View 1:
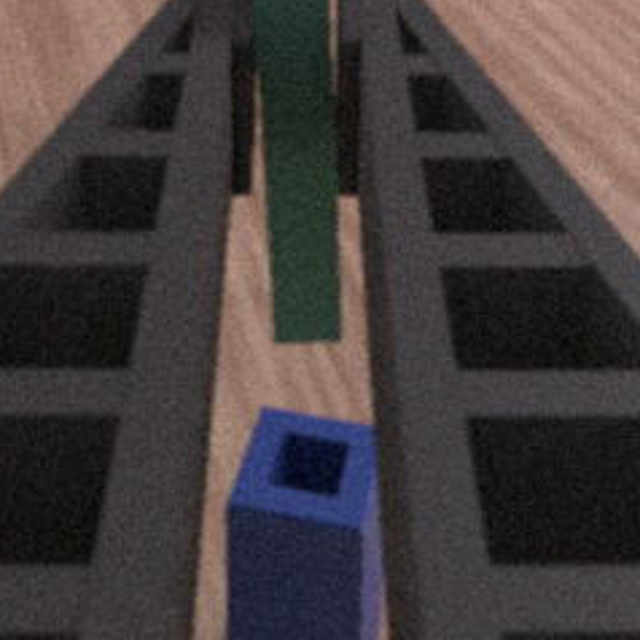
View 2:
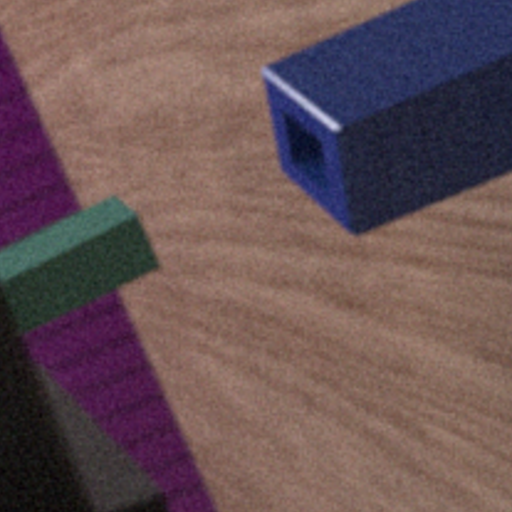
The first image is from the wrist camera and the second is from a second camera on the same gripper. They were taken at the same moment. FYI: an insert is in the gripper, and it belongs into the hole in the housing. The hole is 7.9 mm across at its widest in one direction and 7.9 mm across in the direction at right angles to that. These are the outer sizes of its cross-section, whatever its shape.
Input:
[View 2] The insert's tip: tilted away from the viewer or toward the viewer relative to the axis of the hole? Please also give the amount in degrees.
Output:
0 degrees

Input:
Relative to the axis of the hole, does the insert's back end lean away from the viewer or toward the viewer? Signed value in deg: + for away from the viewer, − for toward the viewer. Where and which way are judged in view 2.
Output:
0

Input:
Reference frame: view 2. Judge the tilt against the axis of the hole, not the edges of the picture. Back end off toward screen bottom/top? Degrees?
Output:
Toward screen bottom, 3°

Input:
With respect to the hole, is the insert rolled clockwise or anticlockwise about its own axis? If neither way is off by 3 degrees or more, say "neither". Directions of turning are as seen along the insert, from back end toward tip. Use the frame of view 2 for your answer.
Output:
Anticlockwise

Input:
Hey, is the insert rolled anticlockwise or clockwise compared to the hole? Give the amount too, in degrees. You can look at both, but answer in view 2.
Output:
Anticlockwise, 13 degrees

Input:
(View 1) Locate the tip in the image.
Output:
(308, 319)

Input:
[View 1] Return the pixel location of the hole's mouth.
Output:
(309, 463)

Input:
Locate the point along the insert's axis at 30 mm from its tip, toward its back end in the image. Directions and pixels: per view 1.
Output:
(296, 72)

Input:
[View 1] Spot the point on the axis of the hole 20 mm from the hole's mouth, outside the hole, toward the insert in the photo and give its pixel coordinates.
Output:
(311, 314)

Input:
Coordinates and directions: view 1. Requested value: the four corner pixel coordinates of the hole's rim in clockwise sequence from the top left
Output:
(284, 430), (351, 443), (337, 498), (266, 484)

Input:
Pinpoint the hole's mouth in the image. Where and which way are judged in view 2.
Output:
(305, 152)

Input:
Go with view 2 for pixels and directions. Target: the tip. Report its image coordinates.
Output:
(137, 230)

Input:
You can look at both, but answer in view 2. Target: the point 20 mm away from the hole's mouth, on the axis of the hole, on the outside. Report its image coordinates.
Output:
(132, 227)

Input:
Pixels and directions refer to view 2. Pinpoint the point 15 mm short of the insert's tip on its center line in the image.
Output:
(16, 290)

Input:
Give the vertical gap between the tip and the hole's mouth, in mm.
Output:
19.8 mm

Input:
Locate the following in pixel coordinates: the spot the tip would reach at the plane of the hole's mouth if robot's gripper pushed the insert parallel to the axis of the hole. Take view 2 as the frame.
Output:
(308, 156)

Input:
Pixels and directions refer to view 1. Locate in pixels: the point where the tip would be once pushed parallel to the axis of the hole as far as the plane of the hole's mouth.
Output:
(306, 466)
